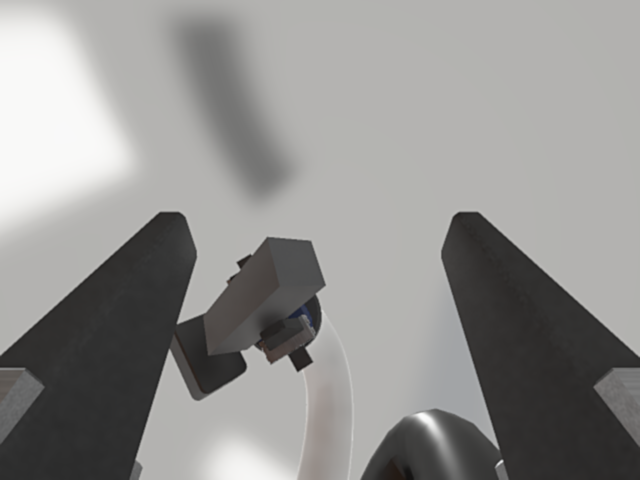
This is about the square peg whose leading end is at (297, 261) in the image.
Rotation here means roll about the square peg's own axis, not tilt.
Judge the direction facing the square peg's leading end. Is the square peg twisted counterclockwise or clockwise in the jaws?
clockwise
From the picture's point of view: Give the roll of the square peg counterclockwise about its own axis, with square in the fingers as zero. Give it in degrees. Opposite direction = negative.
-18
